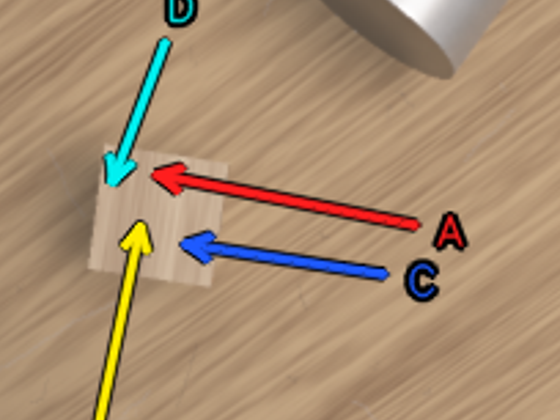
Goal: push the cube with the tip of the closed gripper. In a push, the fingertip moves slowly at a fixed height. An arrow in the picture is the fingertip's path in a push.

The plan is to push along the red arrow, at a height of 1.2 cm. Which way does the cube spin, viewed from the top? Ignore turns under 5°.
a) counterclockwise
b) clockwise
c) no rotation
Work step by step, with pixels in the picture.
The push goes from [415, 225] to [157, 174].
In the picture, it goes mostly left.
The center of mass is at [162, 217].
The push's line passes above the center of mass.
Pushing left, above the center of mass, turns it counterclockwise.
Answer: a
